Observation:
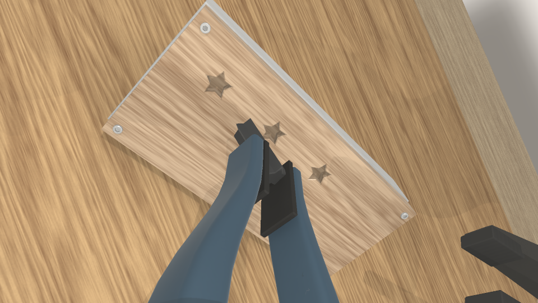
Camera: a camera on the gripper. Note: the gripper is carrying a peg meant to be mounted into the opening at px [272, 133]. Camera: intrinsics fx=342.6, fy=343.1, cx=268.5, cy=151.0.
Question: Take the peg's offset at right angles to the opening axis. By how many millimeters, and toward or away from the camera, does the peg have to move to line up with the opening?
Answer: 8 mm away from the camera.
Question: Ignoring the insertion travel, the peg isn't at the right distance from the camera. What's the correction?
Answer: Move it farther from the camera.
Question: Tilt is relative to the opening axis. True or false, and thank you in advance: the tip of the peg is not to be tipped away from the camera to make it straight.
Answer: False
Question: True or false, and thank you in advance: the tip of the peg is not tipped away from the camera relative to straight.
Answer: True
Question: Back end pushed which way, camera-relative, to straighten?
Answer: Toward the camera.
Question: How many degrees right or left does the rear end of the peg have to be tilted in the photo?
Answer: 19.0° left.
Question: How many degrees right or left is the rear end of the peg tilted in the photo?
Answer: 19.0° right.
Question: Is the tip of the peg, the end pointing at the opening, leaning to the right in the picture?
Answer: No
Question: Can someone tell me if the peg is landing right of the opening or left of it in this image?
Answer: It's landing left of it.
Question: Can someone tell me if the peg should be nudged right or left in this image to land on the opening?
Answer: It should be nudged right.
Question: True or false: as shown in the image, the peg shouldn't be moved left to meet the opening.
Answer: True
